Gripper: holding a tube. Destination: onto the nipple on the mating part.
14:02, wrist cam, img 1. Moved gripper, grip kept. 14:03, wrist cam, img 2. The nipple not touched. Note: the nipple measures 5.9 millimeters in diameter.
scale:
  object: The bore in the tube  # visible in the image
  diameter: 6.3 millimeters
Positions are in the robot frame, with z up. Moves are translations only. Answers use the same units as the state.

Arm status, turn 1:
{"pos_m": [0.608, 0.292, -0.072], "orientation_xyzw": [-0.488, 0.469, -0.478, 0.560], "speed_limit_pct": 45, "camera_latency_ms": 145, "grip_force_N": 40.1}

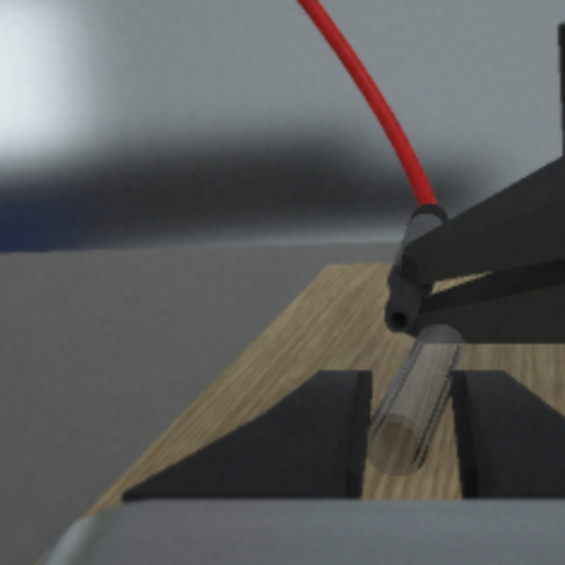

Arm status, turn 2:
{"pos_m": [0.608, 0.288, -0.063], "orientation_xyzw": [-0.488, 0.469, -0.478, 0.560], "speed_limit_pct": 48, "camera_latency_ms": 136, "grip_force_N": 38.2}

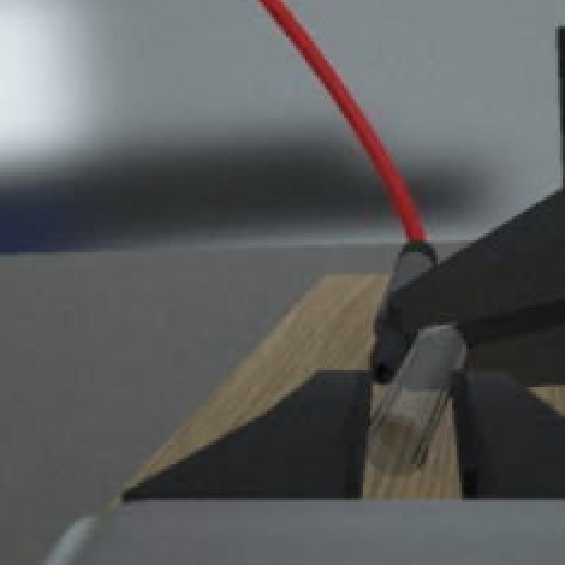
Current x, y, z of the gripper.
[0.608, 0.288, -0.063]

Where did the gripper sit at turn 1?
[0.608, 0.292, -0.072]
